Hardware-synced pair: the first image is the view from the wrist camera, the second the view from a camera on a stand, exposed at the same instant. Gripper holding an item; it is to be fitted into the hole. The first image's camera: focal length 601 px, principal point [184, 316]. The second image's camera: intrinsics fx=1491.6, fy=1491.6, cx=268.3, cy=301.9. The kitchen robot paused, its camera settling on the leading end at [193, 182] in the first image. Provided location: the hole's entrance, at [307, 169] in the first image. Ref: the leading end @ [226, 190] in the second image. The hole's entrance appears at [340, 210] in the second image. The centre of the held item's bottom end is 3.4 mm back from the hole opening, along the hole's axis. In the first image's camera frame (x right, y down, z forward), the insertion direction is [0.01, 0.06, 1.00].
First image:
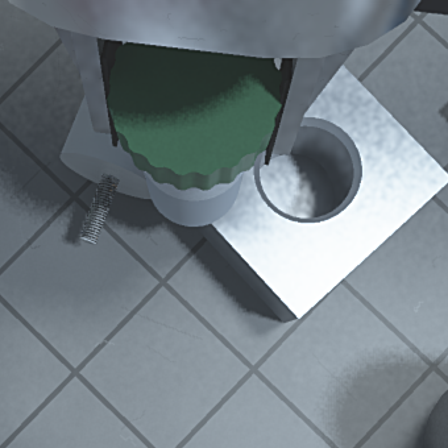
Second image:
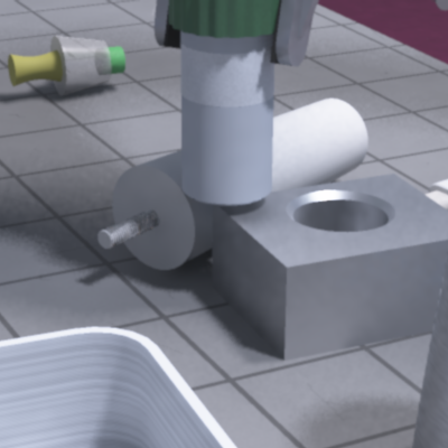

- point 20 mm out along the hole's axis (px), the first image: [322, 146]
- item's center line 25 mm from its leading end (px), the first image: [194, 153]
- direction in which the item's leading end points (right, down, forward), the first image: [0.01, 0.06, 1.00]
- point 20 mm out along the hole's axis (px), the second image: [343, 146]
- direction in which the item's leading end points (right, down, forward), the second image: [-0.02, 0.90, 0.43]
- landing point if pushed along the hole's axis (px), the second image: [226, 201]
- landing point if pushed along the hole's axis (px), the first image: [193, 185]
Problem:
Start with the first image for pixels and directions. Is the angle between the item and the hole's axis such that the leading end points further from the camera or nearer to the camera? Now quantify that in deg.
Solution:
0.0°
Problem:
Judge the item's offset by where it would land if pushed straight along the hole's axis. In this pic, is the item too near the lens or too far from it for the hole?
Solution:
Too near
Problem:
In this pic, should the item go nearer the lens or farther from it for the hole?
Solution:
Farther
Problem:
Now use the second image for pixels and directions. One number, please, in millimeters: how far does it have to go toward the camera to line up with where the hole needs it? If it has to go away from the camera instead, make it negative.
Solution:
+5 mm
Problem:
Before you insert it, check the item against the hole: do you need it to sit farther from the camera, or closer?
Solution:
Closer
